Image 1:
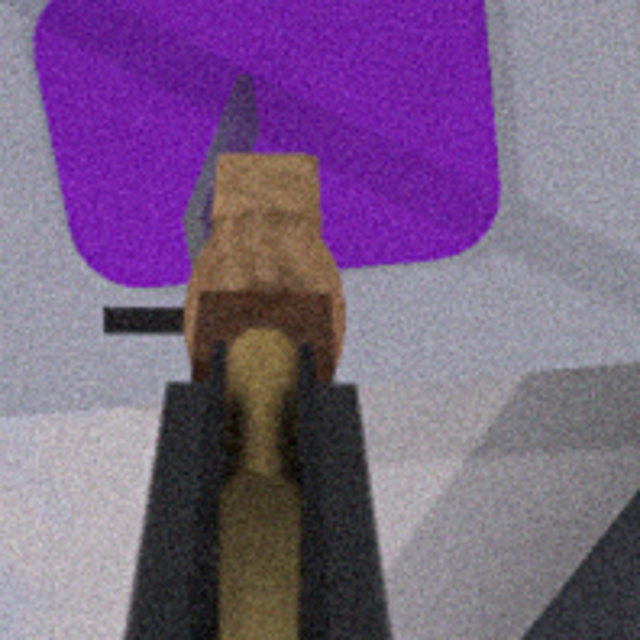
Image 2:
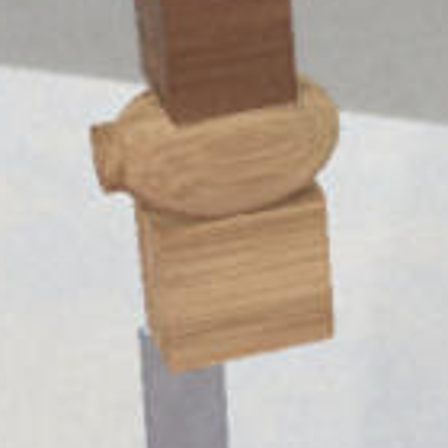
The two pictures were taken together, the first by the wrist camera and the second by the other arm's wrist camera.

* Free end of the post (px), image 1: (197, 253)
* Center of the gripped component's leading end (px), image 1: (266, 226)
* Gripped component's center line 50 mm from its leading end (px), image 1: (261, 460)
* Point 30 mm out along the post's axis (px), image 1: (160, 364)
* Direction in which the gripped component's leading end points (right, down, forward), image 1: [0.01, -0.46, 0.89]
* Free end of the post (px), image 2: (179, 321)
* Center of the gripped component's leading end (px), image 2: (240, 330)
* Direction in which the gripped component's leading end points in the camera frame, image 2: [0.04, 0.86, 0.51]
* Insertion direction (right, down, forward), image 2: [0.02, 0.90, 0.43]
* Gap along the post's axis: 2.2 mm
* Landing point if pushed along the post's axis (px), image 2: (241, 348)
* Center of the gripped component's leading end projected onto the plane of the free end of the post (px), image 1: (268, 220)

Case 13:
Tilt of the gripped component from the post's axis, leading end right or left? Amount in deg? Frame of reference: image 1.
Left, 5 deg

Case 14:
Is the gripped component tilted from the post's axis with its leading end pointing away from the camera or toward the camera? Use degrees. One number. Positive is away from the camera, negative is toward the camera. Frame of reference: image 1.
-2

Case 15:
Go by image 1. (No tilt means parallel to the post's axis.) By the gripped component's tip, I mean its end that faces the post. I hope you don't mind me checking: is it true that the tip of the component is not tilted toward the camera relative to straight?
No

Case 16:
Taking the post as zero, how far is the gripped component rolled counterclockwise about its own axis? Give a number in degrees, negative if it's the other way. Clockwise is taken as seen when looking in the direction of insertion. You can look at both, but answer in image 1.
-9

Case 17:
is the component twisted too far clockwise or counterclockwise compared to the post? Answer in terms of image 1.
clockwise

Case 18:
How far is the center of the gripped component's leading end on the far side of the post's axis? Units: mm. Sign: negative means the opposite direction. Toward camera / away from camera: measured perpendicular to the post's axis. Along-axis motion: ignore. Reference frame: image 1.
-6.7

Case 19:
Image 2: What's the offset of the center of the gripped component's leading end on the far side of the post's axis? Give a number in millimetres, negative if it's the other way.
-7.1

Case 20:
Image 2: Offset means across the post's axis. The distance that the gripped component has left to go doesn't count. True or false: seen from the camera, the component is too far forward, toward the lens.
True
